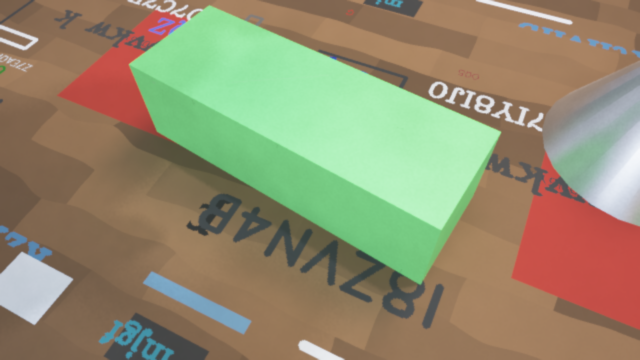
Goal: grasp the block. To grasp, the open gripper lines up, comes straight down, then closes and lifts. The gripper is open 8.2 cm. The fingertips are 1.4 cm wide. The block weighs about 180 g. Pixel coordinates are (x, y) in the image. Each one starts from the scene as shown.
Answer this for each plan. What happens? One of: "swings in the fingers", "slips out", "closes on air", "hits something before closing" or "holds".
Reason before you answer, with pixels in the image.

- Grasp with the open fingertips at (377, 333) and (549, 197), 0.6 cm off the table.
Way in: clear.
The fingers overlap it by 3.0 cm from their tips.
They meet a corner or a slope.
That's too steep for friction to hold.
Answer: slips out

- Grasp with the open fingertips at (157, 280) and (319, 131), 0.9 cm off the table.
Way in: a finger hits the block at (311, 64).
Answer: hits something before closing

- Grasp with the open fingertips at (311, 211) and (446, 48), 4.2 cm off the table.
Way in: clear.
Between the pads: nothing. They close 0.6 cm short of it.
Answer: closes on air
